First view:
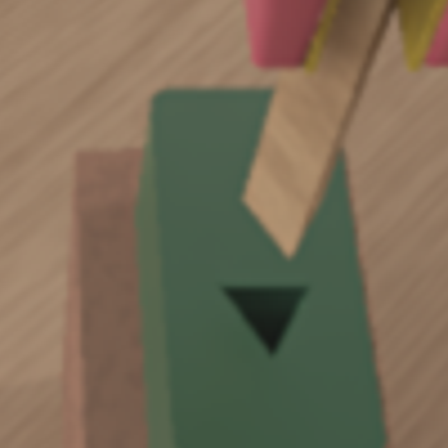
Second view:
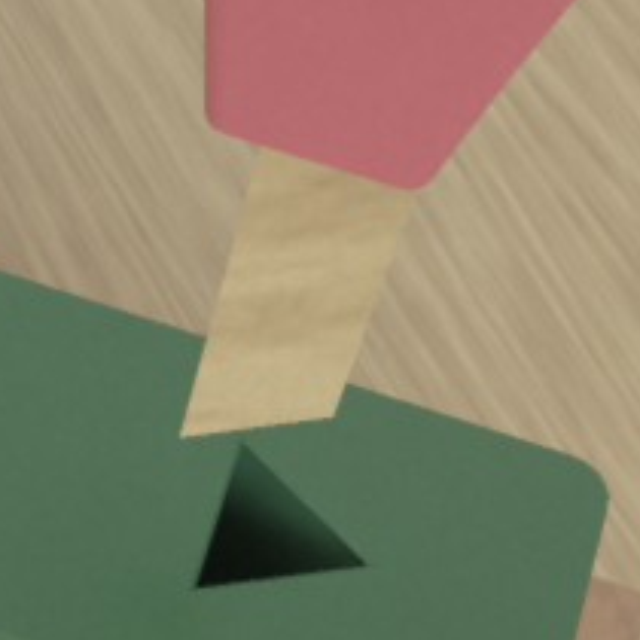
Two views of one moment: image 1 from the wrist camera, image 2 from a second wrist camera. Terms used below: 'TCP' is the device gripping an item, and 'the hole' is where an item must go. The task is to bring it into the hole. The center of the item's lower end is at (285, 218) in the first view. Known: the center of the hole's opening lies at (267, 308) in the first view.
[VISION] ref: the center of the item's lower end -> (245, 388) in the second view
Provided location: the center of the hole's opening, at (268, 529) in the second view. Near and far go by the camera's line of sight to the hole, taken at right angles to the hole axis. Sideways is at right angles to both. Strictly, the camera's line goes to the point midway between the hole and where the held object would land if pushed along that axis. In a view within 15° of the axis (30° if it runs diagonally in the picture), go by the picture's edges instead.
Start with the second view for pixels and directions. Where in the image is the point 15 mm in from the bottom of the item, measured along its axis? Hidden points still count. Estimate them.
(286, 254)
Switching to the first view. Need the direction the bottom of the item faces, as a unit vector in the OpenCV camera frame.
[0.01, 0.53, 0.85]
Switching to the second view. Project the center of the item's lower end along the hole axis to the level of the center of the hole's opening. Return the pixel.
(205, 508)
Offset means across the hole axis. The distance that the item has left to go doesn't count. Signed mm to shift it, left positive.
-4.3 mm
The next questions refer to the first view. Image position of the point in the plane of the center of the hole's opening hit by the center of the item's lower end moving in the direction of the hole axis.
(264, 279)
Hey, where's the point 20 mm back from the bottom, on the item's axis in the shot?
(317, 126)
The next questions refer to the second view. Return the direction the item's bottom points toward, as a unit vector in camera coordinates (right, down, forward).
[0.03, 0.53, 0.85]
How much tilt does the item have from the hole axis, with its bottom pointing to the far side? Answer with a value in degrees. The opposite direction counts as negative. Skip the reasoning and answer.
-1
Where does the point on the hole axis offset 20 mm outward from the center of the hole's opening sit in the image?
(325, 380)
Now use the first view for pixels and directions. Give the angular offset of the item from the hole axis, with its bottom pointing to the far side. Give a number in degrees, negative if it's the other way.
-1
